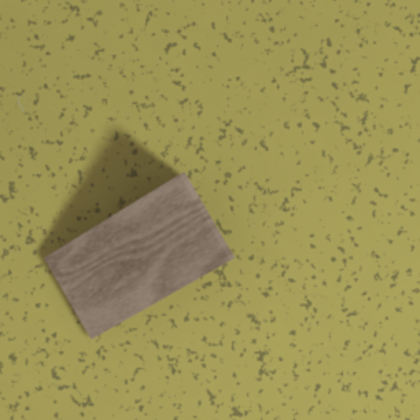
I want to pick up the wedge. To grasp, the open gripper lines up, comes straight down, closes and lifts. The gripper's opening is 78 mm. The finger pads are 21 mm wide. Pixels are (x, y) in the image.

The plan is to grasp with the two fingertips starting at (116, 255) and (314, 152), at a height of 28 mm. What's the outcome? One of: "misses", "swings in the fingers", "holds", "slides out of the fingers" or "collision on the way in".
misses
